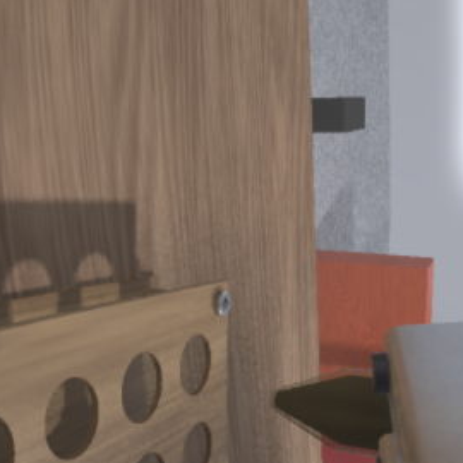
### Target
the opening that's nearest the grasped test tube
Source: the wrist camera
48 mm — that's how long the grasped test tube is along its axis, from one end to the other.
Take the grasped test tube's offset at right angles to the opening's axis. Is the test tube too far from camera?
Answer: No
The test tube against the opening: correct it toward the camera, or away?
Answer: away
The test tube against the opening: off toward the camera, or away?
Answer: toward the camera
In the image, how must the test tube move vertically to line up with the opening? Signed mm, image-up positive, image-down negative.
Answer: -1.8 mm
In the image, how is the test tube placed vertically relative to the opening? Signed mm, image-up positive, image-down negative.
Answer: +1.8 mm
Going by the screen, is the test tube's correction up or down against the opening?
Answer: The correction is down on the screen.
